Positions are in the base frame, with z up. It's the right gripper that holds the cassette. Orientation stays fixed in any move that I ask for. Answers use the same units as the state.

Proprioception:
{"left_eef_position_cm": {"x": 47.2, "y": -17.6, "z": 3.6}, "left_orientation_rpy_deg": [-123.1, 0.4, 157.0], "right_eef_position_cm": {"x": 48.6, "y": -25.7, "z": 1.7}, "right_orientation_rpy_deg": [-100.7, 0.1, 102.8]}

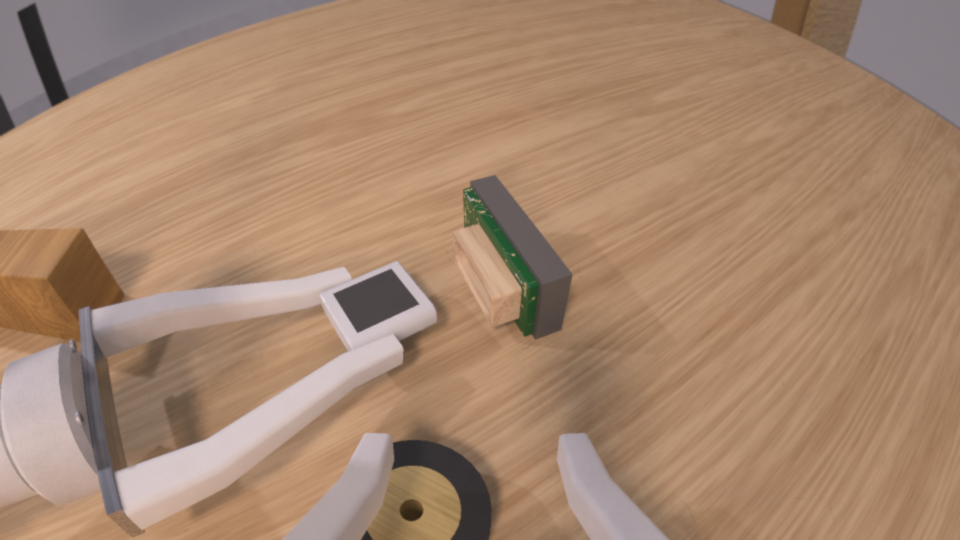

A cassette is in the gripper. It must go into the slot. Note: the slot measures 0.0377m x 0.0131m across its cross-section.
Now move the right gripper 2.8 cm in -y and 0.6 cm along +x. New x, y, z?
{"x": 49.2, "y": -28.5, "z": 1.7}
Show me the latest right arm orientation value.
[-100.7, 0.1, 102.8]
